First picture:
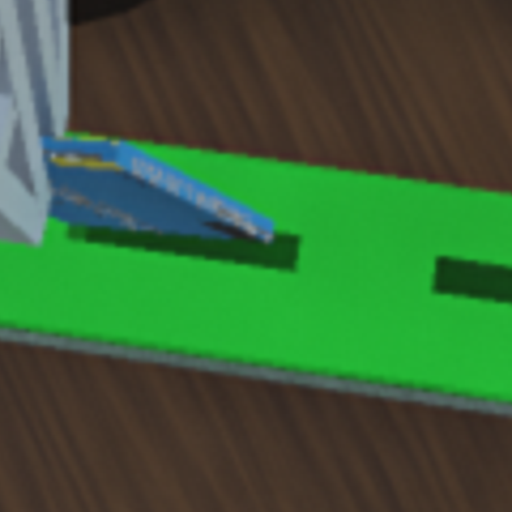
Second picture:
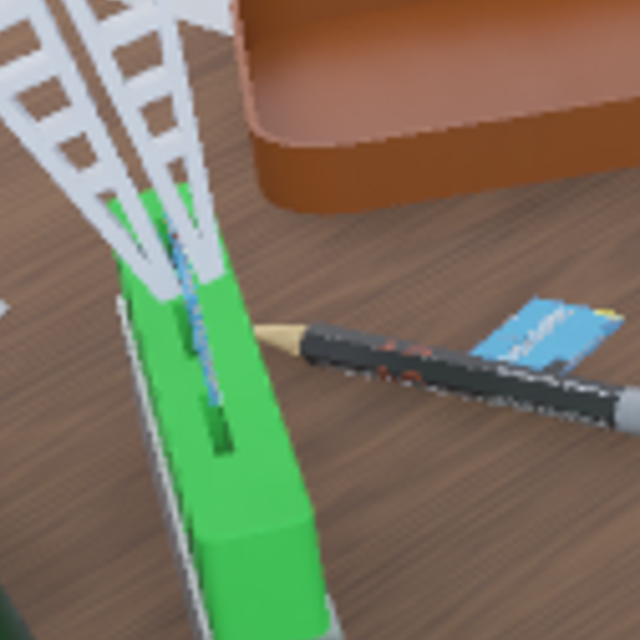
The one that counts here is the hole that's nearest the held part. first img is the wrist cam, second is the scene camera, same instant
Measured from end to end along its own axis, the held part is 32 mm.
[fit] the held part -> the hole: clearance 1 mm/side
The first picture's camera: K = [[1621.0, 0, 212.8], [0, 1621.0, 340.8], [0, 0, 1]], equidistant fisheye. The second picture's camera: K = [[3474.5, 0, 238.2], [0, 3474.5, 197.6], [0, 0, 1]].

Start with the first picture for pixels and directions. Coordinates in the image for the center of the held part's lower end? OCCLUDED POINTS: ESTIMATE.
[167, 222]
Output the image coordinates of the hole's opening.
[182, 237]
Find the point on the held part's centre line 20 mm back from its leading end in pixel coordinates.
[68, 177]
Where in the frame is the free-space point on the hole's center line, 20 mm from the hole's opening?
[161, 216]
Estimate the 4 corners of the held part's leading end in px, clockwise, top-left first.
[70, 204], [275, 222], [271, 242], [66, 223]
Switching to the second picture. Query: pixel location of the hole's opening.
[216, 423]
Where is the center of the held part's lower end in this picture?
[205, 358]
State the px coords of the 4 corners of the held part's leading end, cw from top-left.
[188, 314], [198, 312], [222, 403], [211, 405]
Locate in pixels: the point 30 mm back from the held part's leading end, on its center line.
[181, 257]
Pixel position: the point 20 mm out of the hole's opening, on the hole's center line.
[200, 333]
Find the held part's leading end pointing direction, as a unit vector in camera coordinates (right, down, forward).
[0.14, 0.67, 0.73]
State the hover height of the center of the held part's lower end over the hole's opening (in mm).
14.6 mm
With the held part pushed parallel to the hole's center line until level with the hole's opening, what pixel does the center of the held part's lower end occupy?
[216, 423]
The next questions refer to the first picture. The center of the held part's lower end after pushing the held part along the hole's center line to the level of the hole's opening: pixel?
[182, 237]
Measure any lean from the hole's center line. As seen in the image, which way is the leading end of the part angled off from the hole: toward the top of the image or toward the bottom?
bottom
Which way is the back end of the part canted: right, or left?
It's canted left.
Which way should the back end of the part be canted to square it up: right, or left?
It should be canted right.
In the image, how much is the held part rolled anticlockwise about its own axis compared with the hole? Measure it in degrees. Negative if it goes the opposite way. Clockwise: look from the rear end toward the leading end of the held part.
0
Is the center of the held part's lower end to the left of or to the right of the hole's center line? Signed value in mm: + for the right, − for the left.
0.0
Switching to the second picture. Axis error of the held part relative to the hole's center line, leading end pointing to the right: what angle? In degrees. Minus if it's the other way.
2
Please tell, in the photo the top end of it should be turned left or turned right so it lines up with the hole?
right
